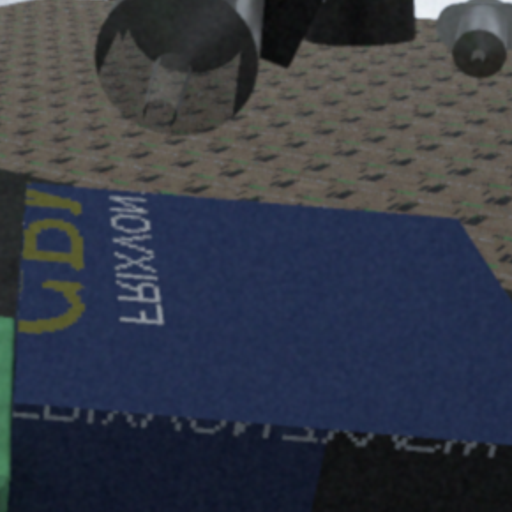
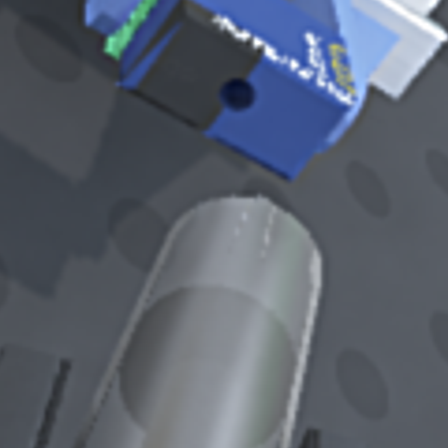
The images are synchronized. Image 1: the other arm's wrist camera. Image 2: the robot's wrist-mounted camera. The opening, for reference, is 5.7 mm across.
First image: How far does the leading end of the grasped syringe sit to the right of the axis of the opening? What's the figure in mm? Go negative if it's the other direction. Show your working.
Tip at (159, 114), opening at (229, 285)
Gap along the axis ≈ 29.1 mm
Pushed straight in, it lands at (192, 280)
Its miss has a component of 35.7 px left
Scale that way ≈ 12.66 px/mm
Offset = 35.7 / 12.66 = 2.8 mm
Final answer: -2.8

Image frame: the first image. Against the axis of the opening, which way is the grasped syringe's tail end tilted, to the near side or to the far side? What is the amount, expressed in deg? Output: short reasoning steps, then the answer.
Tip at (159, 114)
30 mm back along its center line: (186, 22)
If it were straight, that would be at (139, 11)
The difference has a component of 18.7 px to the far side
At about 7.0 px/mm, that's 18.7 / 7.0 = 2.7 mm
Its tail end leans asin(2.7 / 30) = 5° that way, so its tip points to the near side
Final answer: 5° to the far side

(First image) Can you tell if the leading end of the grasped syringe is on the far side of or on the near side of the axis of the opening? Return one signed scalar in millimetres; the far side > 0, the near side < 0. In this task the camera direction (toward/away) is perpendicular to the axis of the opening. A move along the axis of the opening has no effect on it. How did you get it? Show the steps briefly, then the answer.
The first image: tip at (159, 114), opening at (229, 285)
The second image: tip at (260, 208), opening at (237, 95)
Let g be the gap along the axis, d the offset away from the first image's camera, and s the offset to the right in the first image
s ≈ -2.8 mm
In the first image it looks 18.3 mm out along the axis: 0.6 g - 0.8 d - 0.02 s = 18.3
In the second image it looks 15.2 mm out along the axis: 0.47 g + 0.52 d - 0.72 s = 15.2
Solving: g = 29.1 mm, d = -1.0 mm
Final answer: -1.0

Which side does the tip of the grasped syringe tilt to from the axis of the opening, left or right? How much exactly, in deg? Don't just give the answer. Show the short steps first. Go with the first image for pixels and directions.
Tip at (159, 114)
30 mm back along its center line: (186, 22)
If it were straight, that would be at (139, 11)
The difference has a component of 43.2 px right
At about 7.62 px/mm, that's 43.2 / 7.62 = 5.7 mm
Its tail end leans asin(5.7 / 30) = 11° that way, so its tip points left
Final answer: 11° left
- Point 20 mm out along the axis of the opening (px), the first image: (198, 160)
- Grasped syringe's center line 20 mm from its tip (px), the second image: (235, 287)
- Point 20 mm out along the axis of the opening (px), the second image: (240, 163)
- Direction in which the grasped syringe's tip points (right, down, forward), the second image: [0.10, -0.39, 0.91]
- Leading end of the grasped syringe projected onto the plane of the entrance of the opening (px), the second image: (253, 104)
